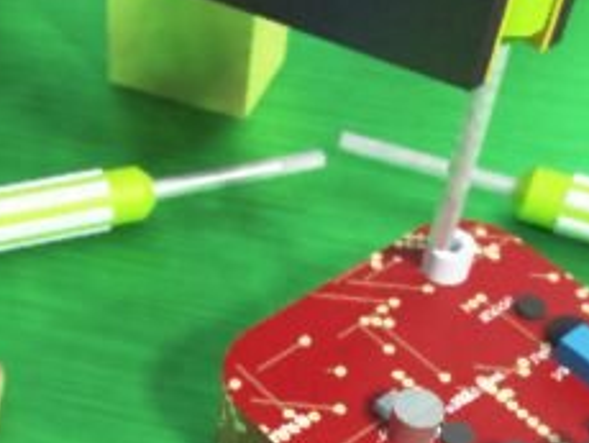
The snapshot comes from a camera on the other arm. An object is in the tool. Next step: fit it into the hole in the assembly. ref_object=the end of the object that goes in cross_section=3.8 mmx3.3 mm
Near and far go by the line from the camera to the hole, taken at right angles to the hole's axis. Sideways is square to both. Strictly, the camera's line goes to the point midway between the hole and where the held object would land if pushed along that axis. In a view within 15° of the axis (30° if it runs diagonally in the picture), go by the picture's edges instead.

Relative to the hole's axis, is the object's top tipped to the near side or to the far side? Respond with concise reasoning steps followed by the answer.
If it were straight, the object would be seen about 48° from end-on
It's seen about 53° from end-on
Its top leans 53 - 48 = 5° to the far side, so its lower end points to the near side
=> far side

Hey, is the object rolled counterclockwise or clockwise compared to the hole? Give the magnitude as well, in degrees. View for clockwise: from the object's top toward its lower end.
Can't tell exactly from this view: somewhere between 7° clockwise and 32° counterclockwise. I'd look again from closer, or from another side.

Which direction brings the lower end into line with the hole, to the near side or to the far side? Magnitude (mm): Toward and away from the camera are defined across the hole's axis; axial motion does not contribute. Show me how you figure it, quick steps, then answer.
Lower end at [439, 245], hole at [451, 244]
Gap along the axis ≈ 2.8 mm
Pushed straight in, it lands at [435, 257]
Its miss has a component of 16.8 px to the near side
Scale that way ≈ 4.1 px/mm
Offset = 16.8 / 4.1 = 4.1 mm
=> 4.1 mm to the far side

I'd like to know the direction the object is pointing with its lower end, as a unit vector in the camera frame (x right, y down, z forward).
[-0.01, 0.68, 0.74]

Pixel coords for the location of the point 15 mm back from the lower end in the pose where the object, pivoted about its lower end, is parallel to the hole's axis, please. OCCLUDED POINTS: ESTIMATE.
[460, 173]

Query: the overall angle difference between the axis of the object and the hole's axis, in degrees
4
